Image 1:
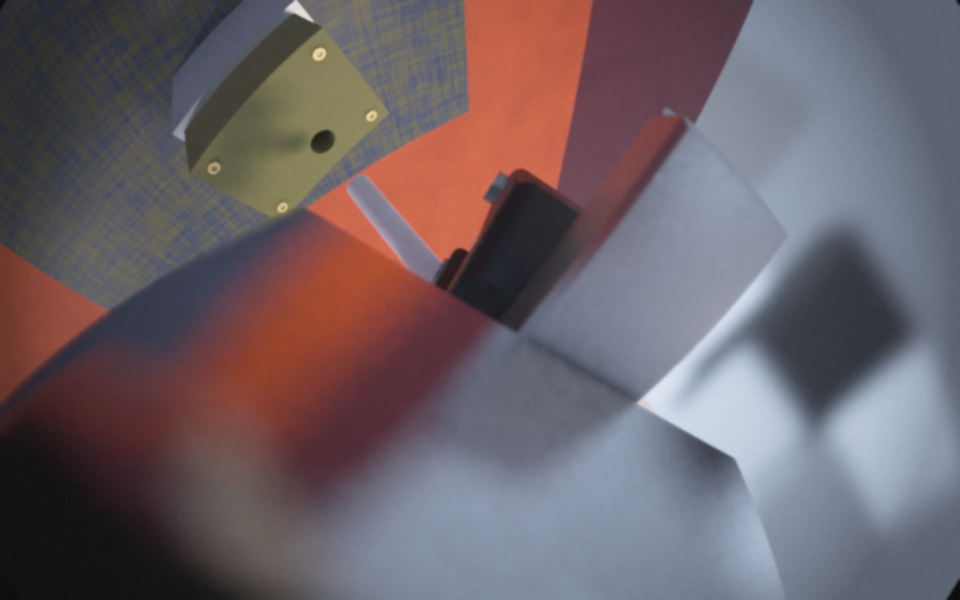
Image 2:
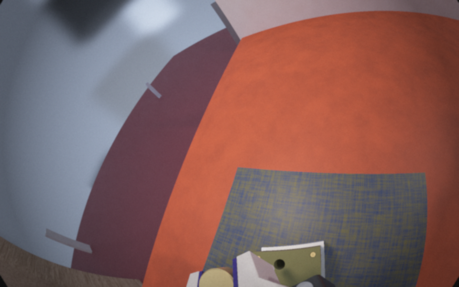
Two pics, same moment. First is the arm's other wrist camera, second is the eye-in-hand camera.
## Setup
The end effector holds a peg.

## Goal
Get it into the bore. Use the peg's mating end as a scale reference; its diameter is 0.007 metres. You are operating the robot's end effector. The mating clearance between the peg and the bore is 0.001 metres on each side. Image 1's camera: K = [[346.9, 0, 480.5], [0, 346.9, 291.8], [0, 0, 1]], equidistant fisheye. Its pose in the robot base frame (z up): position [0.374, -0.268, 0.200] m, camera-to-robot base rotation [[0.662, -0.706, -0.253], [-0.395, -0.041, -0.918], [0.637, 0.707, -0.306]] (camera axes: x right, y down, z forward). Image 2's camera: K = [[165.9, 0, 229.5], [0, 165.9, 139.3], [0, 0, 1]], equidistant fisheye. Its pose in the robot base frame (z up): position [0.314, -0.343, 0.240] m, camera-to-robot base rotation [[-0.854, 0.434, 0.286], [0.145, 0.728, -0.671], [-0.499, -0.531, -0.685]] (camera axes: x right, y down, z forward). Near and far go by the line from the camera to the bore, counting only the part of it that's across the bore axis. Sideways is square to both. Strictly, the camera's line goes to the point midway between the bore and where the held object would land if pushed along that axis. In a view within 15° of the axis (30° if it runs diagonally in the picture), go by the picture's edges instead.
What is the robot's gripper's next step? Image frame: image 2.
It's lined up and straight, so slide it straight in.
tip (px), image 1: (358, 185)
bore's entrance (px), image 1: (323, 141)
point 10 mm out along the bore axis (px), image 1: (334, 156)
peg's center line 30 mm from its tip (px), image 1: (417, 257)
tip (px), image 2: (269, 269)
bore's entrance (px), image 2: (279, 264)
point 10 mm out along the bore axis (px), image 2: (276, 266)
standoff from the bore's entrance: 27 mm
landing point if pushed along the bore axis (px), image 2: (279, 264)
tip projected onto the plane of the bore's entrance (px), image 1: (323, 142)
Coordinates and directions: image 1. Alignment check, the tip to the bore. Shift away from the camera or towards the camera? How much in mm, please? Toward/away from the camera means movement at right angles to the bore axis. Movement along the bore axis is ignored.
0 mm
